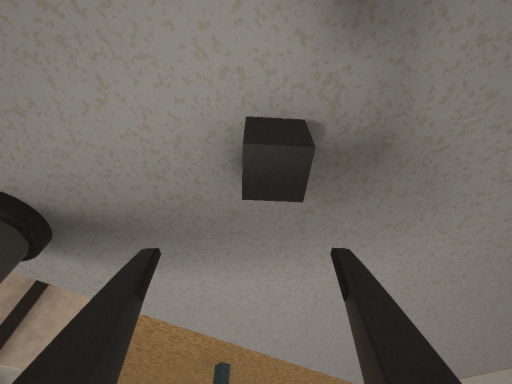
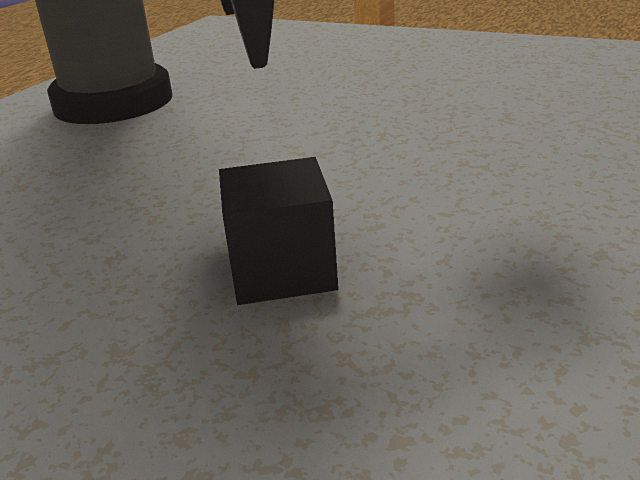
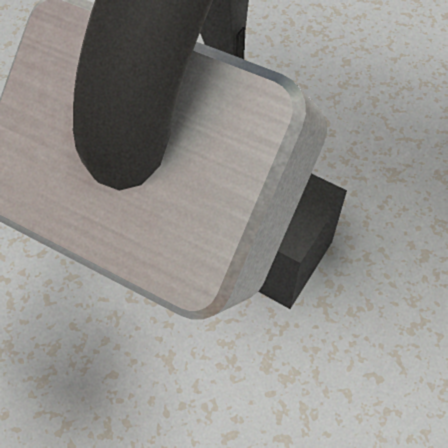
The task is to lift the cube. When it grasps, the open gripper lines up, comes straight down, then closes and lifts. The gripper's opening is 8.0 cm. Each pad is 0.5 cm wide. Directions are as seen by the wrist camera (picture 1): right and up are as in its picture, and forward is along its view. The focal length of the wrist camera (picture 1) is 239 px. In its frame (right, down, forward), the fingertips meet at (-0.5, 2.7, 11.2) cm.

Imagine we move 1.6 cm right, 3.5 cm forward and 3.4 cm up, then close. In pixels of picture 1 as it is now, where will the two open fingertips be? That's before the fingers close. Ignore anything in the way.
(208, 182) and (338, 181)

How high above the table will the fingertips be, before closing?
5.2 cm

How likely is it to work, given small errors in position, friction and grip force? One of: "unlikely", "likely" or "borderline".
unlikely
